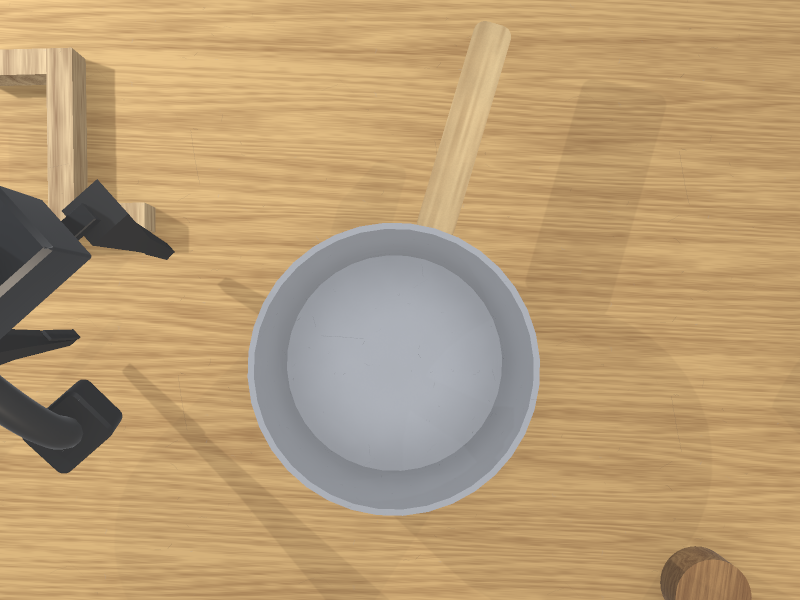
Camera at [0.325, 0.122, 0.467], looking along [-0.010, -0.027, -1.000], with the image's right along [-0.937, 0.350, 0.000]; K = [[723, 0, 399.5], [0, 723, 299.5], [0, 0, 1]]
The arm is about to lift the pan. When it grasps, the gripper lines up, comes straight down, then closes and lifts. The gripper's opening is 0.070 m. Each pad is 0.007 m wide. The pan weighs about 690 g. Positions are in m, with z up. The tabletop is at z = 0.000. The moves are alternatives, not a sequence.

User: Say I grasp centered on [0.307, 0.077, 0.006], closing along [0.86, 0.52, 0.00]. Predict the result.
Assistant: A finger hits the pan on the way in.

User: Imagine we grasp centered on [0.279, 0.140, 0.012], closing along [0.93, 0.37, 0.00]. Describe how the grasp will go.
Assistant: It swings in the fingers, since they grip too far from its center of mass.
